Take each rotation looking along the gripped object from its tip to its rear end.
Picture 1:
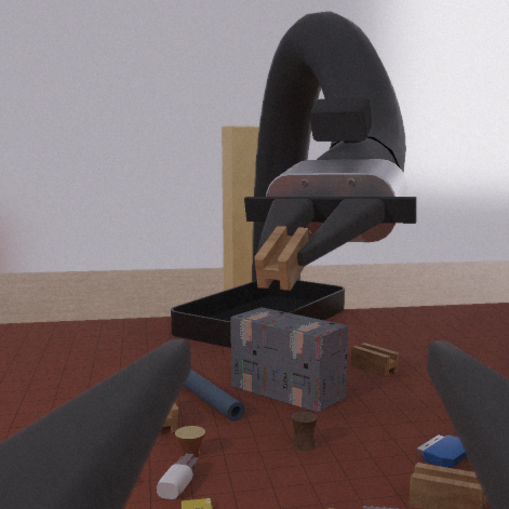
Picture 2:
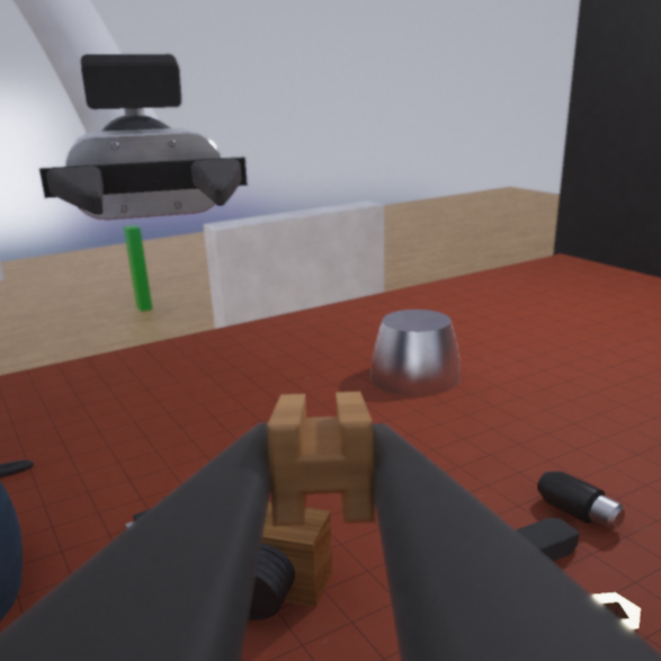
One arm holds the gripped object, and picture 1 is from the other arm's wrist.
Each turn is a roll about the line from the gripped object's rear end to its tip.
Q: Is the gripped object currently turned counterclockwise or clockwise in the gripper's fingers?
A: Clockwise
